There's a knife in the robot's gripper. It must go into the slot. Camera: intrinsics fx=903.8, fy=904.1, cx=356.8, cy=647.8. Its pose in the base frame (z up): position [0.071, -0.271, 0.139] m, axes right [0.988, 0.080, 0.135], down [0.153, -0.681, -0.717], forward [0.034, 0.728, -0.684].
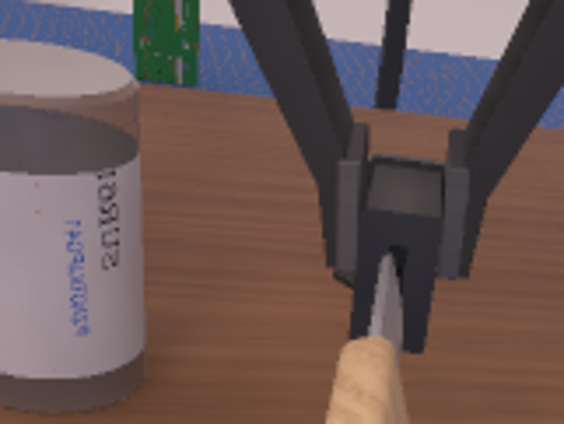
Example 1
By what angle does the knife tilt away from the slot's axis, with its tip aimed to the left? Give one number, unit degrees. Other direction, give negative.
0
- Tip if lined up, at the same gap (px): (393,288)
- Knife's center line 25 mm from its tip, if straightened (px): (388,324)
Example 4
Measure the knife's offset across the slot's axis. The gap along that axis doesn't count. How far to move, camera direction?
2.0 mm away from the camera.
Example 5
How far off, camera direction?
2.0 mm too close to the camera.
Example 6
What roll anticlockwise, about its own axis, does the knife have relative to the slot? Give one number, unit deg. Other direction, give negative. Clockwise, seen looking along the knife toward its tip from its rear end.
18
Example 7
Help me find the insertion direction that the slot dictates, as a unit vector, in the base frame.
[0.00, 1.00, -0.04]
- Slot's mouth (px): (394,284)
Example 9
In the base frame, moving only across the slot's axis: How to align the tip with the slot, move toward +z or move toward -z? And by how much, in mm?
2.0 mm -z
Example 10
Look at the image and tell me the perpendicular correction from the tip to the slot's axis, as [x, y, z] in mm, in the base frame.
[0.1, -0.1, -2.0]
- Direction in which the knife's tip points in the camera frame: [0.08, -0.65, 0.75]
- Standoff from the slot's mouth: 2.0 mm
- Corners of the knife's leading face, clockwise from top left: (387,254), (392,253), (401,300), (396,301)
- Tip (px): (394,278)
